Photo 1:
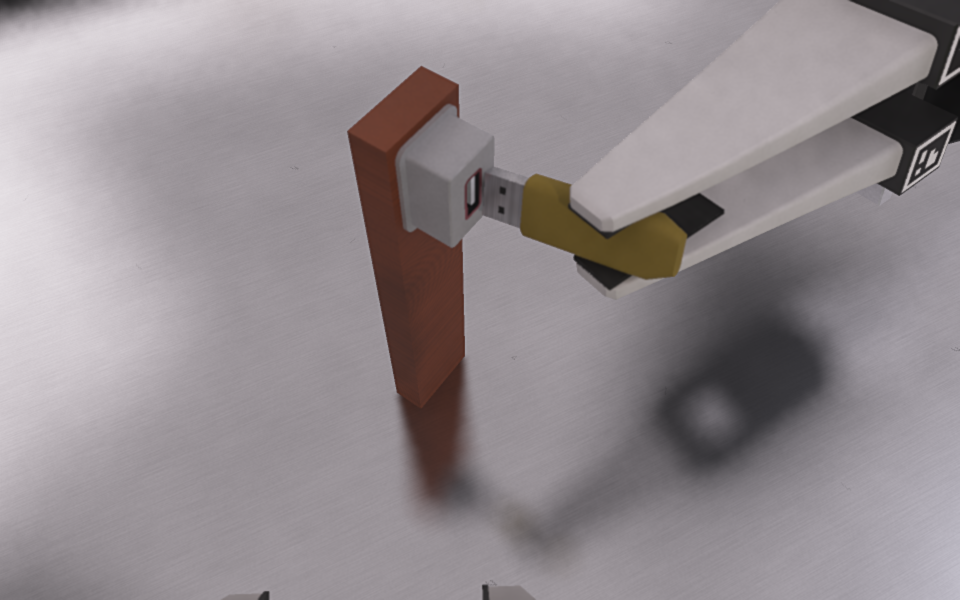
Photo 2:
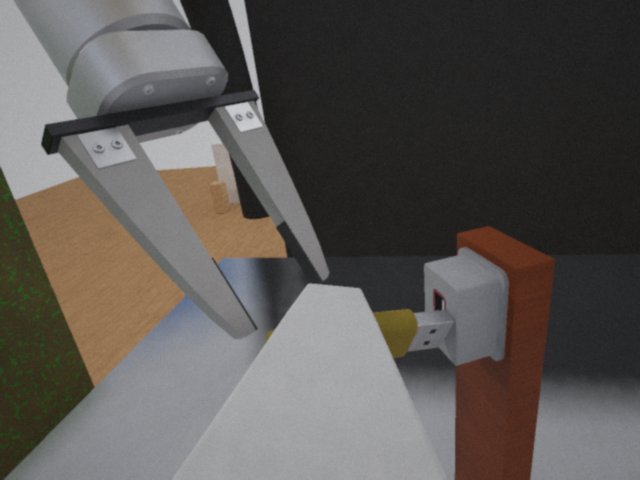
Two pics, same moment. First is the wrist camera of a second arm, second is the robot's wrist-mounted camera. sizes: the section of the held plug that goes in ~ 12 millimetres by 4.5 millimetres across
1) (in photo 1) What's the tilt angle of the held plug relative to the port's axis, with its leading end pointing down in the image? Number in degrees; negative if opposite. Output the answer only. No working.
9
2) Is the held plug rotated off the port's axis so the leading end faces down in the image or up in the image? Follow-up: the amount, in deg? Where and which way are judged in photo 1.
9° down
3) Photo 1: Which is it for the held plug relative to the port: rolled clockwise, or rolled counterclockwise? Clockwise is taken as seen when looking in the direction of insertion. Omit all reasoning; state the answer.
clockwise
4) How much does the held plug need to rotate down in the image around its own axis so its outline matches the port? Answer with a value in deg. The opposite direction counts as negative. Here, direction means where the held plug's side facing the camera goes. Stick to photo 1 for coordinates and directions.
21
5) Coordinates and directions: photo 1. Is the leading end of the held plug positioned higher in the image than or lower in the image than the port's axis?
higher
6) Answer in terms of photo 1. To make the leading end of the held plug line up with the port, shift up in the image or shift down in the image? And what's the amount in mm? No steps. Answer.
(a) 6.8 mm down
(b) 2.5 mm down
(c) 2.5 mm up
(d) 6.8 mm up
b
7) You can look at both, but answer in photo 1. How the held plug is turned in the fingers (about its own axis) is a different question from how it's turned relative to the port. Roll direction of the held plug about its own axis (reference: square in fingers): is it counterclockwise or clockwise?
clockwise
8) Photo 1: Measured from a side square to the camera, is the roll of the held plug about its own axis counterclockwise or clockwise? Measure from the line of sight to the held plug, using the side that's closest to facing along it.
counterclockwise
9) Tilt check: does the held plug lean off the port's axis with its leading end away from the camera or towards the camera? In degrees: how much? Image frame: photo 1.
8° away
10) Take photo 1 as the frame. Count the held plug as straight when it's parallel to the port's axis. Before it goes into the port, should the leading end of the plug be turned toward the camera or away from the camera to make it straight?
toward
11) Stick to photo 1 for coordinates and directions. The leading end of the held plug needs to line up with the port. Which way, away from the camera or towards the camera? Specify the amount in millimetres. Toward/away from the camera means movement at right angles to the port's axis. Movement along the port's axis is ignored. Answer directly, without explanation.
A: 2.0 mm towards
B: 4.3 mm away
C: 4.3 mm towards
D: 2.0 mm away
C
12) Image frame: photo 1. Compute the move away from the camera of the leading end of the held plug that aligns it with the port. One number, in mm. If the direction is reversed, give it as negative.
-4.3
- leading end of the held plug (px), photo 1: (488, 191)
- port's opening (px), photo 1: (473, 194)
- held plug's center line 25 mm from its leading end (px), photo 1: (575, 220)
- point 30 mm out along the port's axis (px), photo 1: (576, 251)
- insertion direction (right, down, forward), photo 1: [-0.81, -0.49, 0.32]
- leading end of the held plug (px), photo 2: (443, 328)
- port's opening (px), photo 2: (439, 313)
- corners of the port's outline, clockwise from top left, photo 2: (434, 291), (444, 299), (444, 336), (435, 326)
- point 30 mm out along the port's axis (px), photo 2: (343, 339)
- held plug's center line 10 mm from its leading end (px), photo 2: (412, 332)
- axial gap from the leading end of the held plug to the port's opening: 1.4 mm
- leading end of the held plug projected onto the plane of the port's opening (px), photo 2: (447, 327)
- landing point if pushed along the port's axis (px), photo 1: (483, 188)
